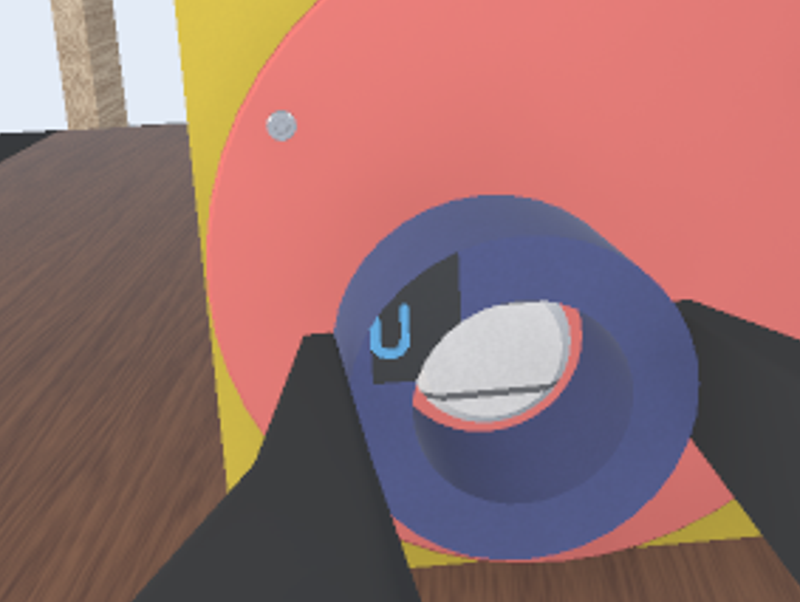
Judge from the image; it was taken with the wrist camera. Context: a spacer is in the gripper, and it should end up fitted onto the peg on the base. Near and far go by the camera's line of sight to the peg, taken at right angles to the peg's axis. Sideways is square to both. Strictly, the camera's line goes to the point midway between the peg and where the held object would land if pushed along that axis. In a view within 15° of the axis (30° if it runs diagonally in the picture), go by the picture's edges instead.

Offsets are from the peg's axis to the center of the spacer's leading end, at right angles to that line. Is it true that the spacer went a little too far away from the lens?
No
